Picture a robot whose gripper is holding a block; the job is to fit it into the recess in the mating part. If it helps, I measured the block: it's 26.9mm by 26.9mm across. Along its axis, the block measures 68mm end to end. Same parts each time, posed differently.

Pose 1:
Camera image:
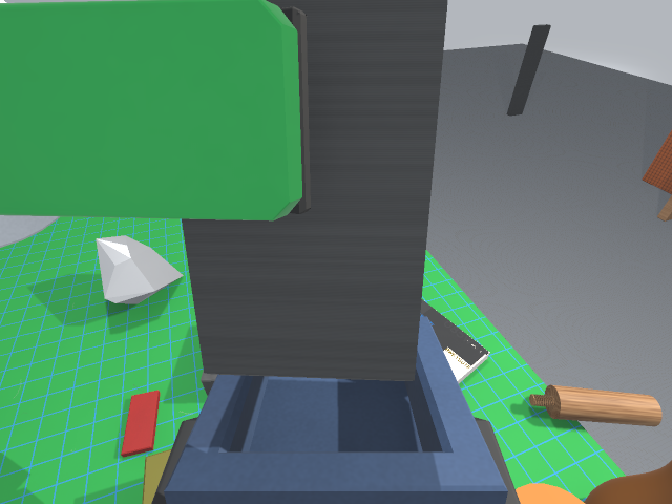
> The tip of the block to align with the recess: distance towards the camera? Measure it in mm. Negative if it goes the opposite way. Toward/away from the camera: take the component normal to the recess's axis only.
0
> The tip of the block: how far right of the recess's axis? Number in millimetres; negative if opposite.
-3
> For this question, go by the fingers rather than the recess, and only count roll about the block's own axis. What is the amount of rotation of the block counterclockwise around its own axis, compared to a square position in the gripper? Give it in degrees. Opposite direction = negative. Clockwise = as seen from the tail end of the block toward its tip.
22

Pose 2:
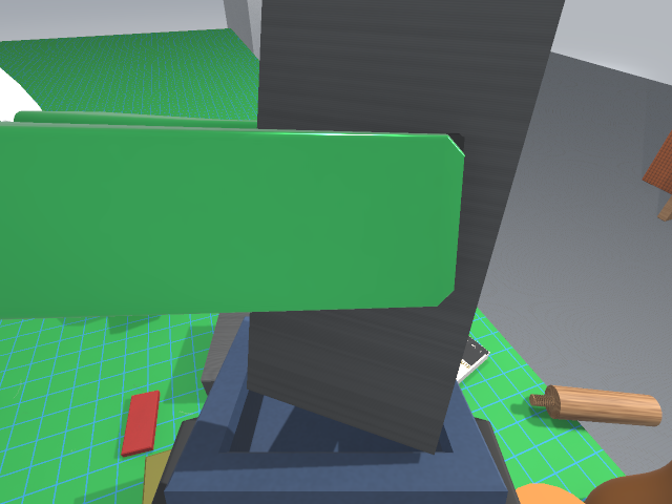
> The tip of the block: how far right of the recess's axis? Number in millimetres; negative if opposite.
4
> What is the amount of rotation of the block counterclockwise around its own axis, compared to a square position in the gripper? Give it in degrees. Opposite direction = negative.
-3

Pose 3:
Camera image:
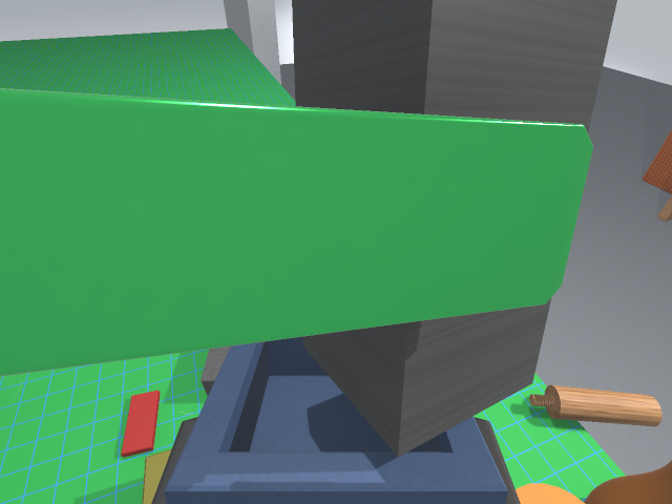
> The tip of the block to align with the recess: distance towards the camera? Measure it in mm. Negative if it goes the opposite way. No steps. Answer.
2
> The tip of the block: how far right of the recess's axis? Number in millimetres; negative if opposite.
12
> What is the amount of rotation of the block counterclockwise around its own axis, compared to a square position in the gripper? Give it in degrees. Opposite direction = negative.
30

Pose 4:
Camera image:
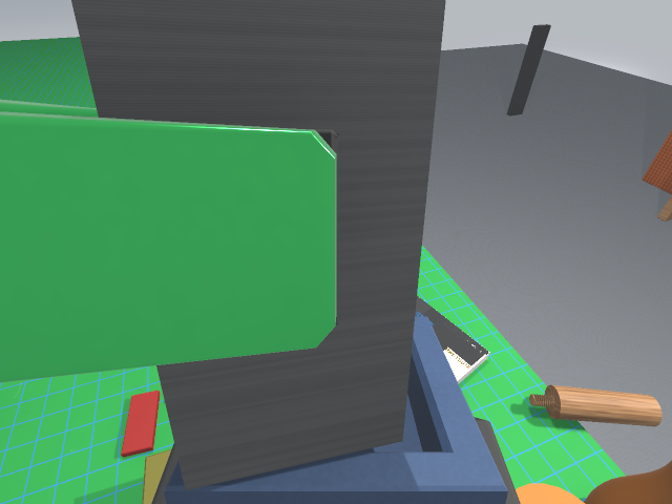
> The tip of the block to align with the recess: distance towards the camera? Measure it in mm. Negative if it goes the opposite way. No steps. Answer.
-5
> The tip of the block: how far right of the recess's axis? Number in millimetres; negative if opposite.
-8
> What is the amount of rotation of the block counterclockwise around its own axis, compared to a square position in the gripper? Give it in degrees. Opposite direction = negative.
17
